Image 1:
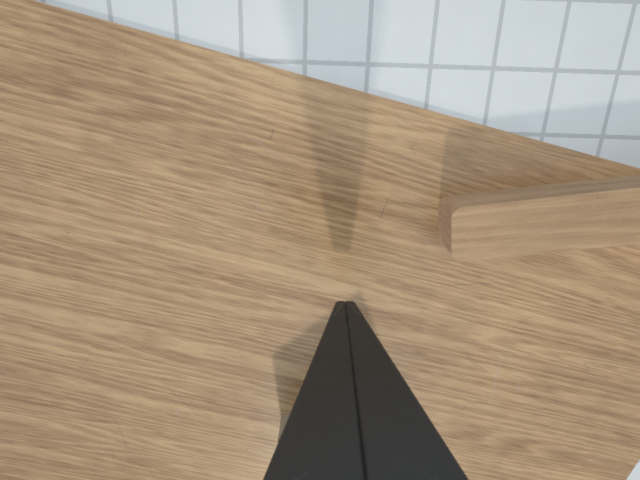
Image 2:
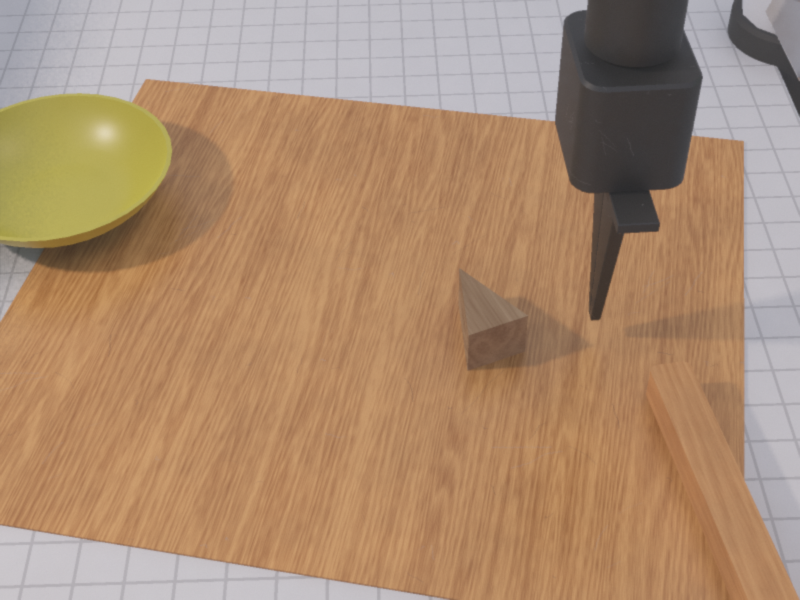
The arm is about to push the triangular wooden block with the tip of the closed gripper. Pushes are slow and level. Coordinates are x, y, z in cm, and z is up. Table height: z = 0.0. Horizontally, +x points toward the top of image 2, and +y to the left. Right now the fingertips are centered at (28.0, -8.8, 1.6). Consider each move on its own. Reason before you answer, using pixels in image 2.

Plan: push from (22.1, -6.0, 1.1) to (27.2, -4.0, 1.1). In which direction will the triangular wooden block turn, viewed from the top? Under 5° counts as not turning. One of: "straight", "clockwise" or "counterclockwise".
Center of mass: (484, 323)
Path: (555, 401) to (511, 332)
Looking along the push, its line passes 1.3 cm right of the center of mass.
Pushing on the right turns it counterclockwise.
Answer: counterclockwise

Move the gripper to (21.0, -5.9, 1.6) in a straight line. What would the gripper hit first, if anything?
Path of the gripper's tip: (594, 316) to (555, 411)
Height above the table: 1.6 cm to 1.6 cm
Nothing is in the way.
Answer: Nothing

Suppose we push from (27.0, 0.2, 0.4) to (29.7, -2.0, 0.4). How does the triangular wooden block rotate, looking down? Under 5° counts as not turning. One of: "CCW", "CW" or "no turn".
Center of mass: (484, 323)
Path: (437, 344) to (474, 310)
Looking along the push, its line passes 1.7 cm left of the center of mass.
Pushing on the left turns it clockwise.
Answer: CW

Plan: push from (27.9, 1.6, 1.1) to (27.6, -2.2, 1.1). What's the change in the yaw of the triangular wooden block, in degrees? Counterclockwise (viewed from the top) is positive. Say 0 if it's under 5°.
Center of mass: (484, 323)
Path: (413, 325) to (480, 328)
The line of the push goes through the center of mass.
That leaves almost no lever to turn it.
Answer: 0
